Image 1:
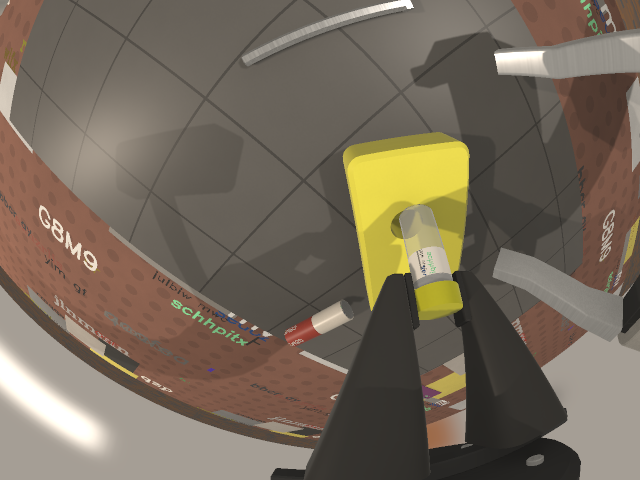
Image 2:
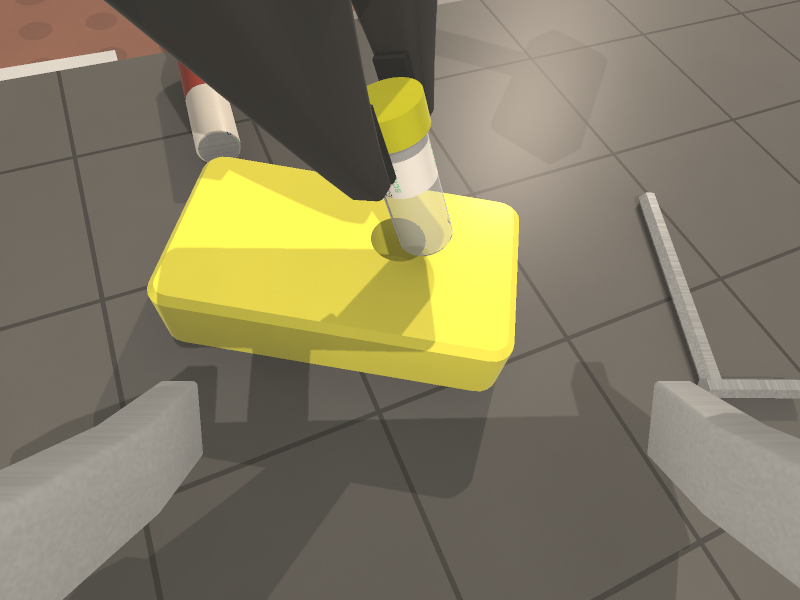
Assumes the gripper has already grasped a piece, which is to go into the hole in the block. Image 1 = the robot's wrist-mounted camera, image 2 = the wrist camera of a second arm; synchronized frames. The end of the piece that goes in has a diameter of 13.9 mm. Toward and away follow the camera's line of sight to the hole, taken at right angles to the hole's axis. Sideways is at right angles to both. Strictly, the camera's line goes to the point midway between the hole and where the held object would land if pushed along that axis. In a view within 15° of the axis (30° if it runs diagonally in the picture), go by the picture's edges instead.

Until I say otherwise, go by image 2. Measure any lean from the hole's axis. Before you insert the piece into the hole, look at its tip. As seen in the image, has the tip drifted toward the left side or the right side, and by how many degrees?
The right side, 20.5 degrees
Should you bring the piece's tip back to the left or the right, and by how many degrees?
The left, 20.5°
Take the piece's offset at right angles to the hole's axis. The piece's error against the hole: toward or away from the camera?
Toward
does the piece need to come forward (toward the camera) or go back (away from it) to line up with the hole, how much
back, 2.3 mm
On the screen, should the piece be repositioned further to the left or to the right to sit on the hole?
It should be repositioned further to the left.
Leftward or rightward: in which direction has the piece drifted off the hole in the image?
Rightward
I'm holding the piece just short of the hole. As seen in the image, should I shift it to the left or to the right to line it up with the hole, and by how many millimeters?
To the left, 7.4 mm
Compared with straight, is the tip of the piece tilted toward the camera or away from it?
The tip is tilted 5.9° toward the camera.
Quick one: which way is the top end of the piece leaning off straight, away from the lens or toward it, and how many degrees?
Away from the lens, 5.9°
